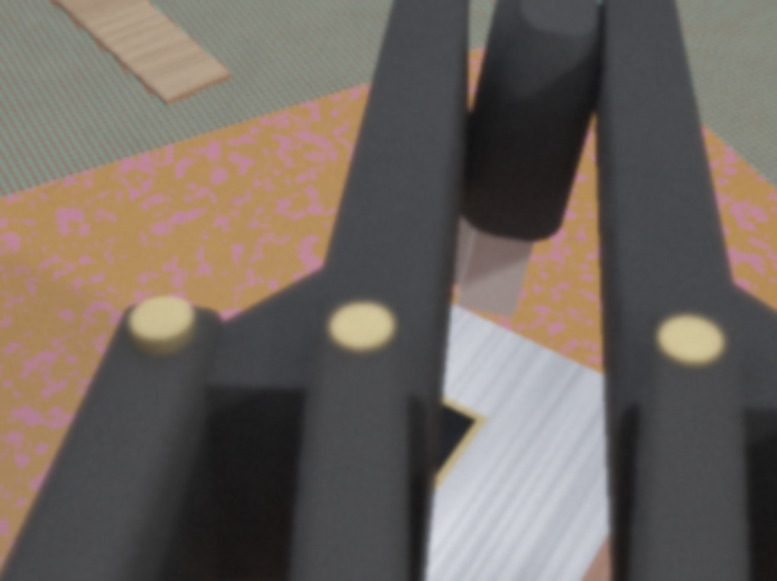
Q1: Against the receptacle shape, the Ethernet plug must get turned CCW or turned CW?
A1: CW
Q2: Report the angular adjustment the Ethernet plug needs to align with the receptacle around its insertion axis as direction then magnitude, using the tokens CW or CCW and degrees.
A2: CW 26
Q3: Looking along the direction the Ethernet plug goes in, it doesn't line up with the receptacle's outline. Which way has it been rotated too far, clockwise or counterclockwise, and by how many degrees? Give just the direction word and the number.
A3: counterclockwise 26
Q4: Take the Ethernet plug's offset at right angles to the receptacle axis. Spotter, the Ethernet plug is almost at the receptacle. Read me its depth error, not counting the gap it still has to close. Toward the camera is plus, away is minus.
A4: +3.9 mm
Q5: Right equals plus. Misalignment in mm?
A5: 4.7 mm
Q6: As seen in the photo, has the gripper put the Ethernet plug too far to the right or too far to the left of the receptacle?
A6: It has put it too far to the right.
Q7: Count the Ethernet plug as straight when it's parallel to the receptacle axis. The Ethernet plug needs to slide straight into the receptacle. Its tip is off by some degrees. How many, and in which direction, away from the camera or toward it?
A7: 4 degrees, away from the camera.
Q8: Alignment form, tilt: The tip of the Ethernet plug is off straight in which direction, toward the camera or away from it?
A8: The tip is off straight by 4° away from the camera.
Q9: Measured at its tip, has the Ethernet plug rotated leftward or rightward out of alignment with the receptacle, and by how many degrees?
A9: Leftward, 5°
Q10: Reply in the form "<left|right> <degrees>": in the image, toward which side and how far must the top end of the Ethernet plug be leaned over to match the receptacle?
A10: left 5
